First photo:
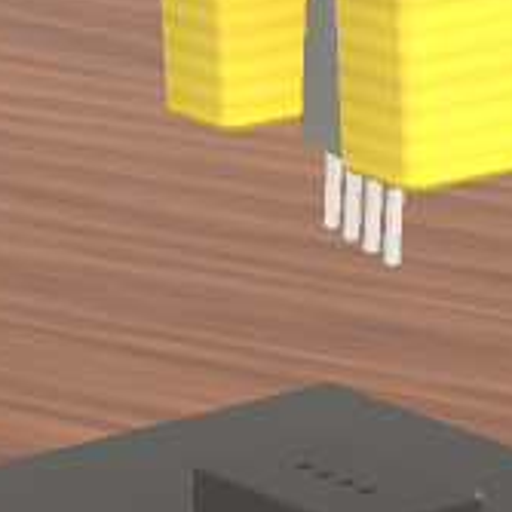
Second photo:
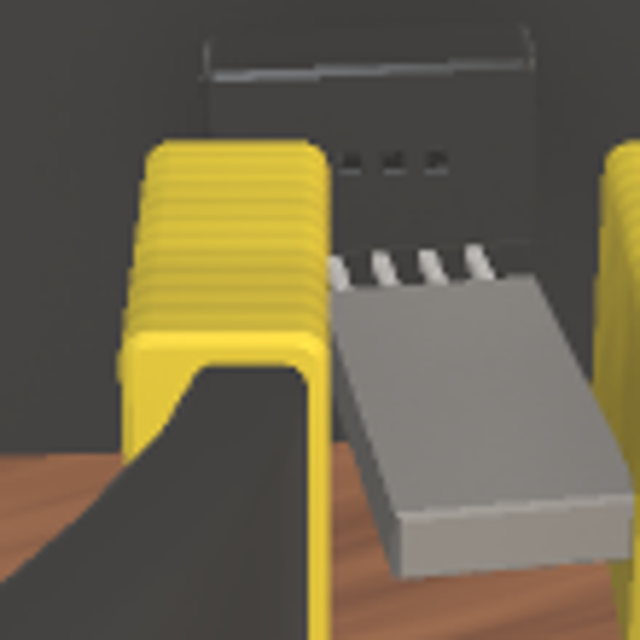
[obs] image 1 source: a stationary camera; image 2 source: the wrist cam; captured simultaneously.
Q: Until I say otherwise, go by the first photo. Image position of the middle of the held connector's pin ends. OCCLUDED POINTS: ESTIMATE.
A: [361, 244]
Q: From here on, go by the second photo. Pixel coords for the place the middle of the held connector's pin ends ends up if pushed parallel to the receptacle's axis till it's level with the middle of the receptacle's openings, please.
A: [394, 128]
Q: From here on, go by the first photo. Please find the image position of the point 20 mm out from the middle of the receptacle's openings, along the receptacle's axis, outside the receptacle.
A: [322, 205]
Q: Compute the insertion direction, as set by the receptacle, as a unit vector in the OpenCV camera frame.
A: [0.03, 0.96, 0.28]
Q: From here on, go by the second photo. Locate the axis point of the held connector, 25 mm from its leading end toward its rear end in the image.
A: [502, 501]
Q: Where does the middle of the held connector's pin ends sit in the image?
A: [402, 257]
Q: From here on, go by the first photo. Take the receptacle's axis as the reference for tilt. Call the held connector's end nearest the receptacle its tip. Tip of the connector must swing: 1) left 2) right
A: 2
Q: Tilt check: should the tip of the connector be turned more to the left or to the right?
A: right
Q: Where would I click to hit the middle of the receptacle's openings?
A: [334, 478]
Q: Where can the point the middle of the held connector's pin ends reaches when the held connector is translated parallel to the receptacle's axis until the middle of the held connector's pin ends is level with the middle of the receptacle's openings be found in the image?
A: [370, 476]
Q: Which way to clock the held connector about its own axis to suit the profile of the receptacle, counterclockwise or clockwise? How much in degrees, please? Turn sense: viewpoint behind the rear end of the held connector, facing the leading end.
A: counterclockwise, 3 degrees
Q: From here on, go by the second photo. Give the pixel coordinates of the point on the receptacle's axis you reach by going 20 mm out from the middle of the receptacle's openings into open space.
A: [378, 319]
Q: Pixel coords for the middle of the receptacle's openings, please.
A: [372, 162]
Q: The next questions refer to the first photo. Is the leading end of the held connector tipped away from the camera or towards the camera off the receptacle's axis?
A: away
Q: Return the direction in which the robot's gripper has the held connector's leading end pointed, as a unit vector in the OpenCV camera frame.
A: [-0.05, 0.91, 0.40]
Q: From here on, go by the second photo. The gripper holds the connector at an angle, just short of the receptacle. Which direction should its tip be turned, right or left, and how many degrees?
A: Right, 9 degrees
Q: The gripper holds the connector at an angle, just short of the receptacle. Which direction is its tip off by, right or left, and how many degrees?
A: Left, 9 degrees
